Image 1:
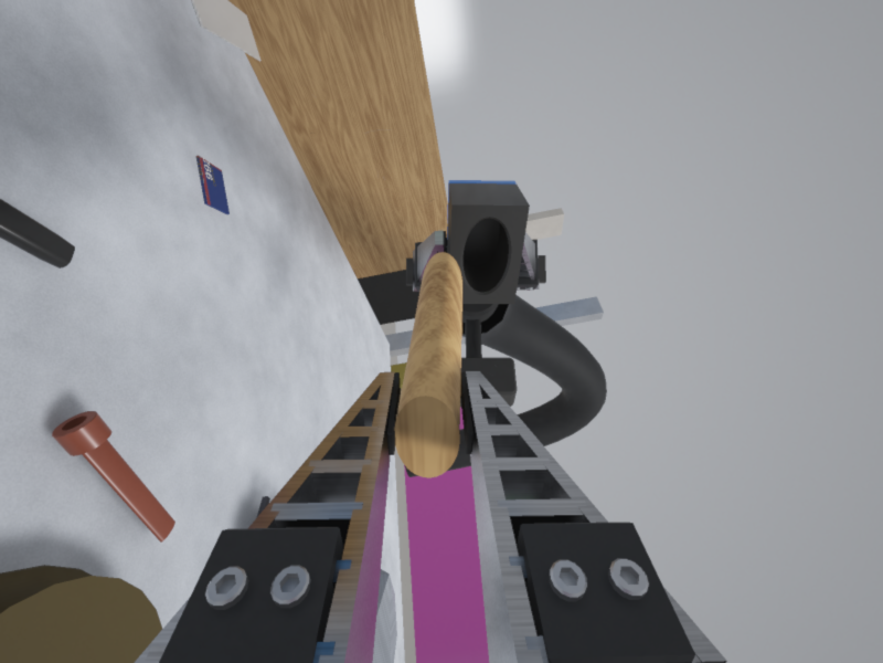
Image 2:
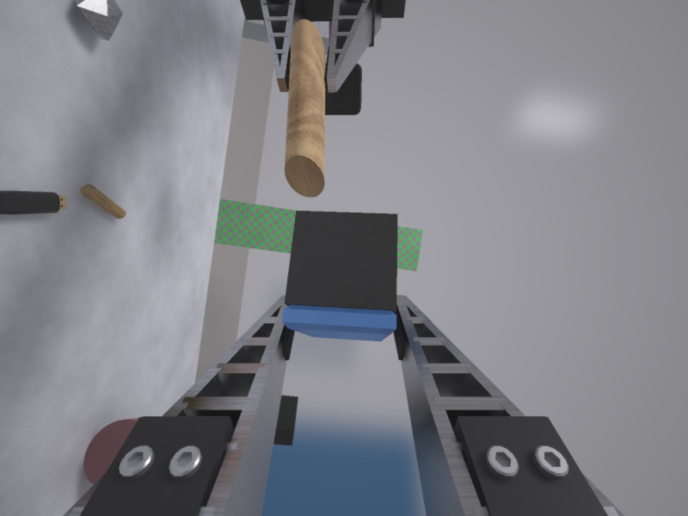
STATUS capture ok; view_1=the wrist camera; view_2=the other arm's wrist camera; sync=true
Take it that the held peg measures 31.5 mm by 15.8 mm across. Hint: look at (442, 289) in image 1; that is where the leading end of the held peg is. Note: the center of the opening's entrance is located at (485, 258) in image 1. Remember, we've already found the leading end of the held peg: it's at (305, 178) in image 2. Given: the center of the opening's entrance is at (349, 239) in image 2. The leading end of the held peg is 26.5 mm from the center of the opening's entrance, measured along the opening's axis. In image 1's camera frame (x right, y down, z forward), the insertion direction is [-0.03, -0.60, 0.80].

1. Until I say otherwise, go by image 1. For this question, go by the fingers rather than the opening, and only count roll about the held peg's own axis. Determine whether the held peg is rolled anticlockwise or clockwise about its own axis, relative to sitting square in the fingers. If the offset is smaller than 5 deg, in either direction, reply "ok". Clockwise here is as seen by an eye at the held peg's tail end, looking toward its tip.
ok

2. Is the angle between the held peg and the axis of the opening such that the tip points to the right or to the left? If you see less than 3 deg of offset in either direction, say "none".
Right

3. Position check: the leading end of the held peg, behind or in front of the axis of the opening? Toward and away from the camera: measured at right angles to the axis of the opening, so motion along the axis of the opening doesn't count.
In front

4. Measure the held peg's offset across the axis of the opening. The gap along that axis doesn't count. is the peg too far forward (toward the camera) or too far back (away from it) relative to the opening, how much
too far forward, 3.8 mm
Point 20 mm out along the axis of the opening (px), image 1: (491, 281)
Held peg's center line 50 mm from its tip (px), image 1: (432, 380)
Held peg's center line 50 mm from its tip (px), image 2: (308, 85)
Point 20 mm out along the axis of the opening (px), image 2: (352, 194)
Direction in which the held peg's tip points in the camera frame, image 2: [0.01, 0.95, -0.30]
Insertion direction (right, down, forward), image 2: [-0.07, 0.95, -0.30]
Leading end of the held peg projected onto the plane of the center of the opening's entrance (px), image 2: (298, 237)
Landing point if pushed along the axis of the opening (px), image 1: (440, 258)
